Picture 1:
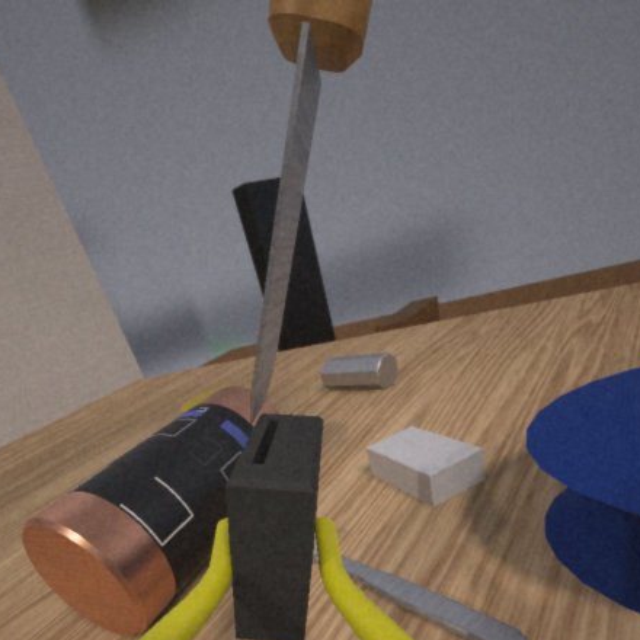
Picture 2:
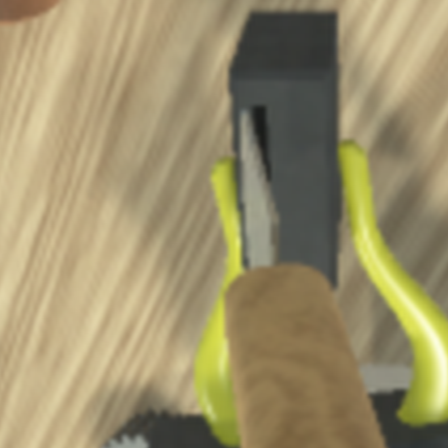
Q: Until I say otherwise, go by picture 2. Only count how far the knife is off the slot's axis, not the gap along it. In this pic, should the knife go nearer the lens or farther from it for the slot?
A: Farther

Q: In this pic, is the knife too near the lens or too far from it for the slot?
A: Too near

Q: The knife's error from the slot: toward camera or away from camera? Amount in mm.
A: Toward camera, 3.0 mm.

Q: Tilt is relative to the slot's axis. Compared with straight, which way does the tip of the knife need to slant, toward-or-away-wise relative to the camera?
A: Toward the camera

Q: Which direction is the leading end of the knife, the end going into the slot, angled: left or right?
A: left

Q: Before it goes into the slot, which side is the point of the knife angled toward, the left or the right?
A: It's angled toward the left.

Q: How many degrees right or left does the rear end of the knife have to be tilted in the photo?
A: 9° left.

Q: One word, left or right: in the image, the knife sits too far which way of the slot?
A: left
